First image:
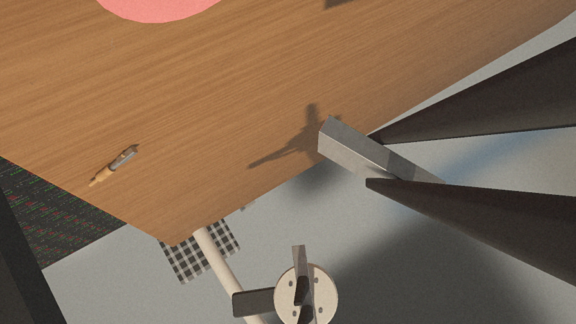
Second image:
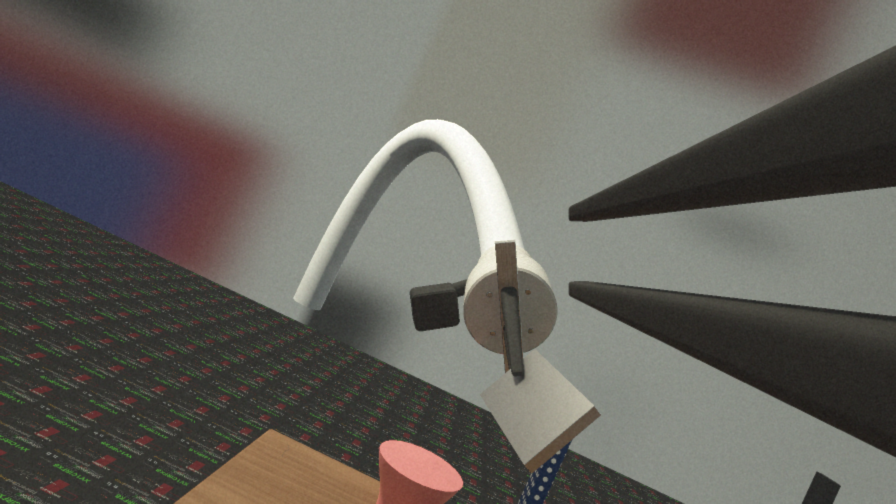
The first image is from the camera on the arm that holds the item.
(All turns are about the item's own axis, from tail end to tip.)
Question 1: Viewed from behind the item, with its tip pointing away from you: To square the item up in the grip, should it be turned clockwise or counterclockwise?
Counterclockwise
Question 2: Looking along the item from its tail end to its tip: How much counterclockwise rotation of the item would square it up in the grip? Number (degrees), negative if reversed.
+31
